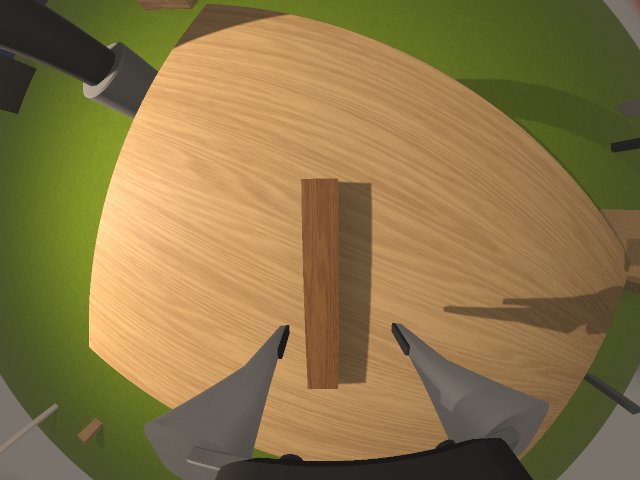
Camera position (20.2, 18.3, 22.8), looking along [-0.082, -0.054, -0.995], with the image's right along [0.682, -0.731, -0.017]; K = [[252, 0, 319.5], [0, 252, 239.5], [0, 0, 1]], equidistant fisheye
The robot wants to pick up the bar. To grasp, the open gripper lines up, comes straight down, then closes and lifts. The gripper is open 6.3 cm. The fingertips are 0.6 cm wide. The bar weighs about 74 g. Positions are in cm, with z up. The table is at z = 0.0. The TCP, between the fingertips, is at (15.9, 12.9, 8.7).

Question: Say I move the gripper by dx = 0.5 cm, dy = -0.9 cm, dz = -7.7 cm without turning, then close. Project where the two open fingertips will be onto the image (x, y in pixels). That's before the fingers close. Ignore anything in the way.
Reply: (312, 295) and (381, 294)

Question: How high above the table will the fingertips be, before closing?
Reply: 1.0 cm

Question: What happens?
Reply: A finger hits the bar on the way in.

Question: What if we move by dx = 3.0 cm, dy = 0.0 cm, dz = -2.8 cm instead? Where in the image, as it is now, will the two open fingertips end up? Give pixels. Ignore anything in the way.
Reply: (322, 283) and (410, 281)

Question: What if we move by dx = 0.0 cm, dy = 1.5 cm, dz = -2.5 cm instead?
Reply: (278, 300) and (368, 299)

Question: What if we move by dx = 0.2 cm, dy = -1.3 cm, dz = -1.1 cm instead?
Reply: (308, 332) and (402, 329)
